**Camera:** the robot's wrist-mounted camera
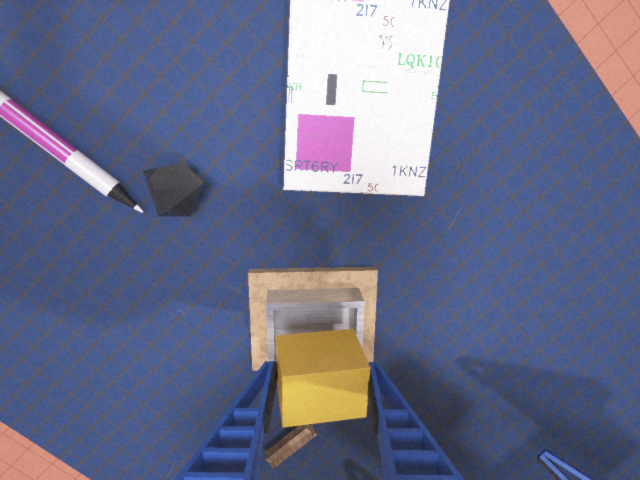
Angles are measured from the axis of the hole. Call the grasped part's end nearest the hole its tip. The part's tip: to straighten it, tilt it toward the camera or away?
Away, by 6.9°.
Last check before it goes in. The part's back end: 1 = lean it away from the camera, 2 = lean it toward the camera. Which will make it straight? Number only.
2
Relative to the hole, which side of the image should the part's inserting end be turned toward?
Right
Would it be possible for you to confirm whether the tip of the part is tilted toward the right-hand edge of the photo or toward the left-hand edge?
It is tilted toward the left-hand edge.
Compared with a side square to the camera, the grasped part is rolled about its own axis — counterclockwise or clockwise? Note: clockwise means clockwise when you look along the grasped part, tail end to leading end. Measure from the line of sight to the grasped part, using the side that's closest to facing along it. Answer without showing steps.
clockwise
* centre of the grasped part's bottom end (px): [314, 355]
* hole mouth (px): [315, 337]
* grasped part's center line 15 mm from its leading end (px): [321, 382]
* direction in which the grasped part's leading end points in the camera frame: [-0.18, -0.39, 0.90]
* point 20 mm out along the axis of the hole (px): [319, 366]
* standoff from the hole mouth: 12.1 mm
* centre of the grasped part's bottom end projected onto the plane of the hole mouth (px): [312, 338]
